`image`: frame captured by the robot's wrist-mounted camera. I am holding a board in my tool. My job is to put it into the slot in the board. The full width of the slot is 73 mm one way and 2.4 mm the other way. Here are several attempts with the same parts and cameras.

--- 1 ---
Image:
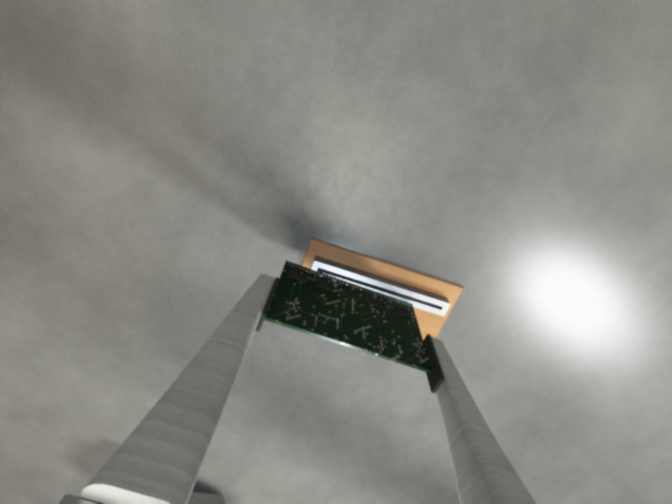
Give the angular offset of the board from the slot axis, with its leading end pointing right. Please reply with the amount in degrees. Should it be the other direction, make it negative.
0
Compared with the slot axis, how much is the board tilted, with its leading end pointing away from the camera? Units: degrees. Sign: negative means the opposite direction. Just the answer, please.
0
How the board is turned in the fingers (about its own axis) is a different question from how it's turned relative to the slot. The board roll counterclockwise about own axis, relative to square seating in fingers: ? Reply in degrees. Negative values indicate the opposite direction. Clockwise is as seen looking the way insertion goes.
2
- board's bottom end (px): (350, 283)
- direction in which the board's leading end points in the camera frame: [0.03, -0.39, 0.92]

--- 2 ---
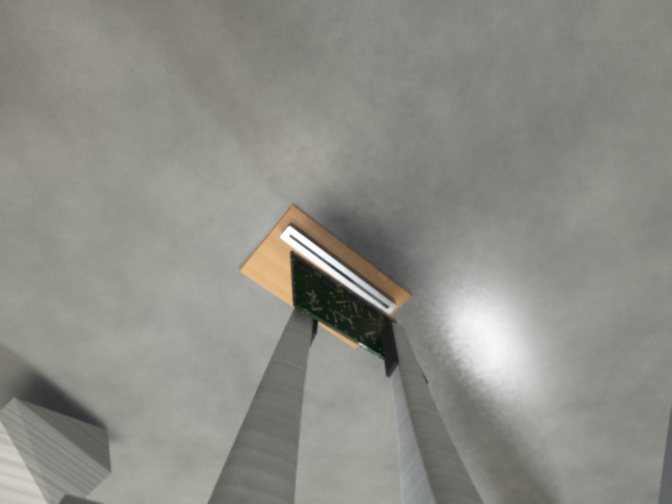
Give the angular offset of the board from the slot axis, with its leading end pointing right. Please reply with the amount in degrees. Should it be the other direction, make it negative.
-9
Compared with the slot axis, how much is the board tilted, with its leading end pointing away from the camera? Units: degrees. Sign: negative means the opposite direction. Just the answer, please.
2
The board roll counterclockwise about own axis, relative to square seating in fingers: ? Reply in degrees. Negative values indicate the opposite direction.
-16
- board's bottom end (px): (345, 286)
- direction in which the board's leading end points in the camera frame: [-0.15, -0.37, 0.92]
